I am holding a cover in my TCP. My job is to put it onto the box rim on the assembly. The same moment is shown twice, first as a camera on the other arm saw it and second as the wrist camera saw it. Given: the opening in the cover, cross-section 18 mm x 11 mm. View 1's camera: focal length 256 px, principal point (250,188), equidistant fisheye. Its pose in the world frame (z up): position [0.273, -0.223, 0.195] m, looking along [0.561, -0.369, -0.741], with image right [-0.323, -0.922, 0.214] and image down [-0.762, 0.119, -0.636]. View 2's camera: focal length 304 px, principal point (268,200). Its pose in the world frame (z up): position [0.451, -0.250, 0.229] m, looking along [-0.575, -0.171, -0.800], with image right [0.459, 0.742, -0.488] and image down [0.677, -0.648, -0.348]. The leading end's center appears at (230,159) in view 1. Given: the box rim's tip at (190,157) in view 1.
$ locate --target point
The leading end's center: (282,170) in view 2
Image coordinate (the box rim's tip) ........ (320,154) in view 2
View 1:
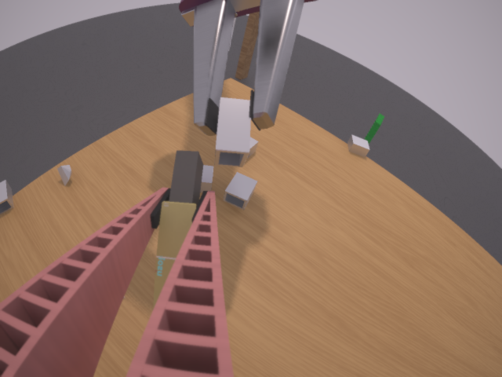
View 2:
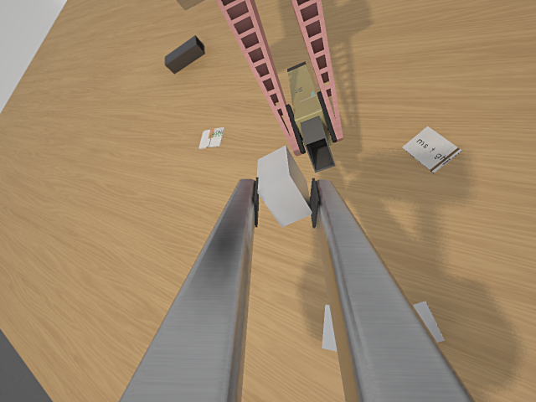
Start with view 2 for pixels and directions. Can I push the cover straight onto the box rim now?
No. Turn the cover 6.9° clockwise, as seen from its tail end. Move the cover 19.0 mm right and 4.7 mm closer to the camera. Then guide it straight on.
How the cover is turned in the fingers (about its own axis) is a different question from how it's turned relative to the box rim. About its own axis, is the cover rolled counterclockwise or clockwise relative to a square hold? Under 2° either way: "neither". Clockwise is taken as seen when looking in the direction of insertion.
counterclockwise
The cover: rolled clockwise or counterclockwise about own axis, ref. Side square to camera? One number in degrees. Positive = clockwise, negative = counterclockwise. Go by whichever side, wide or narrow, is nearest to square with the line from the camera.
-23.9
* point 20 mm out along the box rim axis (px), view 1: (196,122)
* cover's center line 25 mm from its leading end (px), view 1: (233,114)
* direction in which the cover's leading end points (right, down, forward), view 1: [-0.03, 0.97, -0.23]
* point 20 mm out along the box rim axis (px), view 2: (325,177)
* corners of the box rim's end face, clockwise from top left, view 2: (303,143), (325,135), (335,165), (315,172)
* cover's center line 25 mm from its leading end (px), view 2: (285,198)
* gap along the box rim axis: 0.6 mm
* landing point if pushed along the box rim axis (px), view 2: (282,169)
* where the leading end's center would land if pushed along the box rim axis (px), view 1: (230,160)
